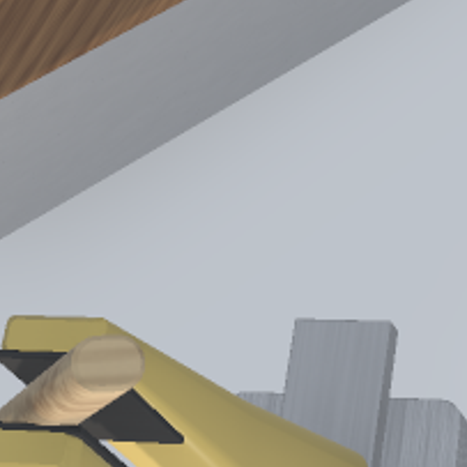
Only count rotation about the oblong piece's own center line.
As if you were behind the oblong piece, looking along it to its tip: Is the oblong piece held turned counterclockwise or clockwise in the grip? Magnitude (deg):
17° clockwise
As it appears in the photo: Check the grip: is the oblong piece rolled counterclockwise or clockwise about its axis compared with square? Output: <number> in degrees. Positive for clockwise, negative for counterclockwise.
-17
